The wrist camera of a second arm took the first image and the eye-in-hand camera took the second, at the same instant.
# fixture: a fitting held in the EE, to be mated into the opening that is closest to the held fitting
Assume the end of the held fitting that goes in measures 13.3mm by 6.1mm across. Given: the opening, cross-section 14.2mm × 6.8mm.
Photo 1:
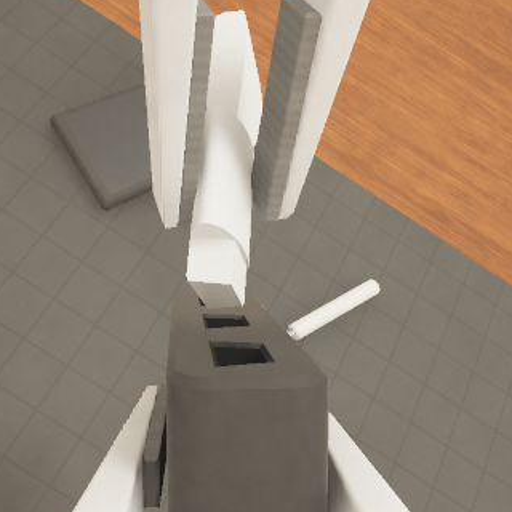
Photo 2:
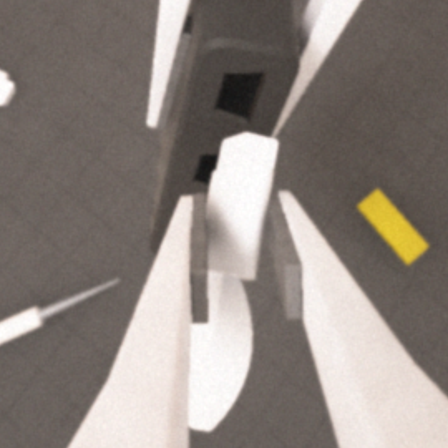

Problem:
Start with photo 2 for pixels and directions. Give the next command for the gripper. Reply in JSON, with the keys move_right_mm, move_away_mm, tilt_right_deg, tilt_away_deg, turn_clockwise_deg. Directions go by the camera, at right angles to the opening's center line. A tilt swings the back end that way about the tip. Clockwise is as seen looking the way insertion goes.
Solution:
{"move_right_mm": -1.8, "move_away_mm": -4.6, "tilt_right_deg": 11, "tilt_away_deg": -24, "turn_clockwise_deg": -16}
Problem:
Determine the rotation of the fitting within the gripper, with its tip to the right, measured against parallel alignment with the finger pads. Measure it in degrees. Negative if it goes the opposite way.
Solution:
15
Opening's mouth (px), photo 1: (240, 352)
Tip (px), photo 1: (217, 295)
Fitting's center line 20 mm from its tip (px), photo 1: (226, 175)
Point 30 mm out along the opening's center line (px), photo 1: (240, 135)
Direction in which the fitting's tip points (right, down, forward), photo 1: [-0.08, 0.93, -0.35]
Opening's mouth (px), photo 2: (238, 96)
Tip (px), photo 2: (248, 140)
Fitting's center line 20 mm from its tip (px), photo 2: (227, 244)
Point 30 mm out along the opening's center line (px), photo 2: (238, 230)
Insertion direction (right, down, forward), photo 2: [0.03, -0.70, 0.71]
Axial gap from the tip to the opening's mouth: 8 mm
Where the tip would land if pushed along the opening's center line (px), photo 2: (247, 111)
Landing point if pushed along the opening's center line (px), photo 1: (217, 346)
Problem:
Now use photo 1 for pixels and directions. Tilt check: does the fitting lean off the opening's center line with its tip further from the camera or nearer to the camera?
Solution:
Nearer
